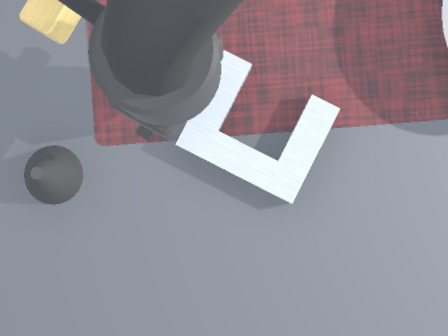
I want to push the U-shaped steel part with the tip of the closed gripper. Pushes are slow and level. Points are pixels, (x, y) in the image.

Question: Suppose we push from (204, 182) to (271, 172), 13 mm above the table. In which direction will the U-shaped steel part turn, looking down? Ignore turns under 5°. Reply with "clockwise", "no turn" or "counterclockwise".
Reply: counterclockwise
